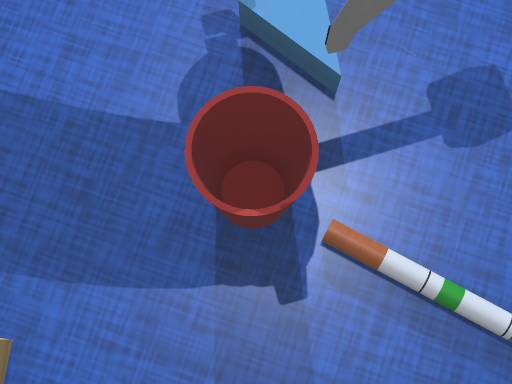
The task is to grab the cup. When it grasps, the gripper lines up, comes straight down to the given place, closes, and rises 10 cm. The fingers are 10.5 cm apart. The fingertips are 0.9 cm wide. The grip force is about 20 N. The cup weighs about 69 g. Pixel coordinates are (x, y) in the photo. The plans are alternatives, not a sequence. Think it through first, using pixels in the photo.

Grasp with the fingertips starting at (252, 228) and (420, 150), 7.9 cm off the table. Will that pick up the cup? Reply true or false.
Way in: a finger hits the cup at (248, 211).
Answer: false

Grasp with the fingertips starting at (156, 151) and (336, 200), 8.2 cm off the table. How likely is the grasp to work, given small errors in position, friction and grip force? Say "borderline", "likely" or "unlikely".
Way in: clear.
The fingers overlap it by 3.1 cm from their tips.
Width at the pads: 6.6 cm
Once gripped, the pads press on it about 5° from head-on.
Weight: about 69 g
Center of mass: (252, 174), 0.8 cm horizontally from the middle of where it's gripped
The pads can hold that.
Answer: likely

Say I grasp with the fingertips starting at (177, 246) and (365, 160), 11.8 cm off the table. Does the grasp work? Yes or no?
Way in: clear.
Between the pads: nothing. They close 0.5 cm short of it.
Answer: No

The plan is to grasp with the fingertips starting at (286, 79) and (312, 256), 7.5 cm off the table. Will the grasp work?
Way in: clear.
The fingers overlap it by 3.8 cm from their tips.
They meet a corner or a slope.
That's too steep for friction to hold.
Answer: No

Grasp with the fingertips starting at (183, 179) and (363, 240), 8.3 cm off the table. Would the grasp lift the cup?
Way in: clear.
The fingers overlap it by 3.0 cm from their tips.
They meet a corner or a slope.
That's too steep for friction to hold.
Answer: No

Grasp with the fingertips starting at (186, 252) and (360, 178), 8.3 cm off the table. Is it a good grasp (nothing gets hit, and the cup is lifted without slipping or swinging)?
Way in: clear.
The fingers overlap it by 3.1 cm from their tips.
They meet a corner or a slope.
That's too steep for friction to hold.
Answer: No.
